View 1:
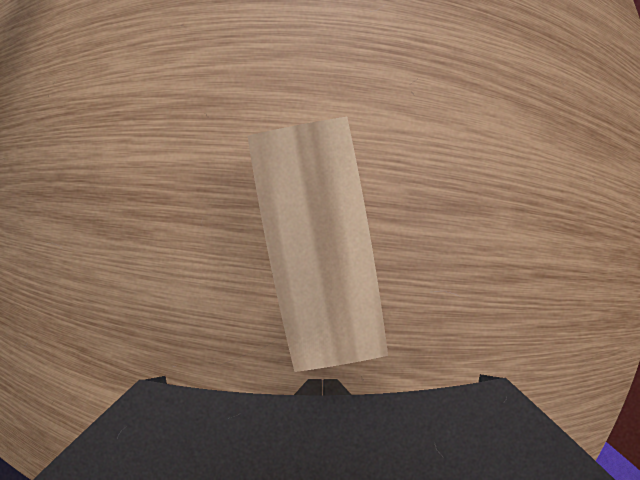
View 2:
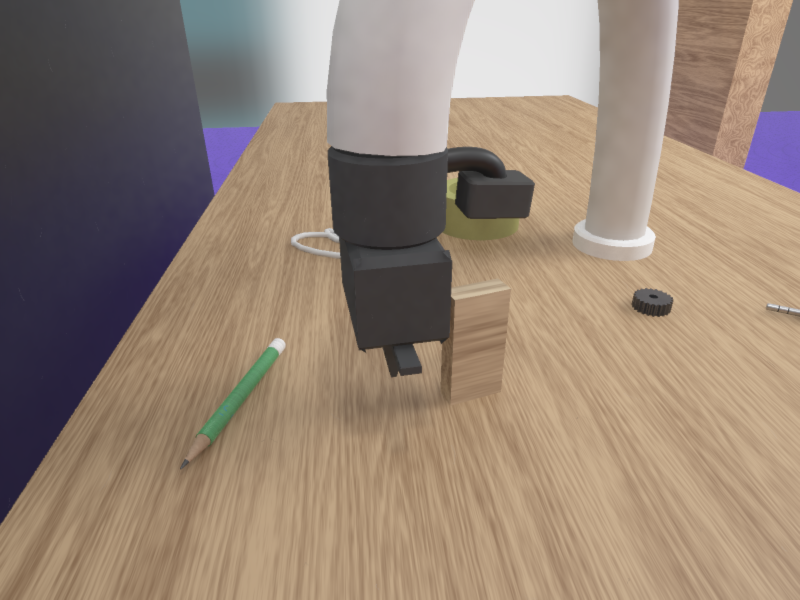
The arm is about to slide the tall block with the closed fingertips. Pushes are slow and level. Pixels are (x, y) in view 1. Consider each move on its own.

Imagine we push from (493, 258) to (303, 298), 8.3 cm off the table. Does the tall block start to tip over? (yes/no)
yes

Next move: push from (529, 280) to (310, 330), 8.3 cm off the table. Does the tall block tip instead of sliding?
Yes.
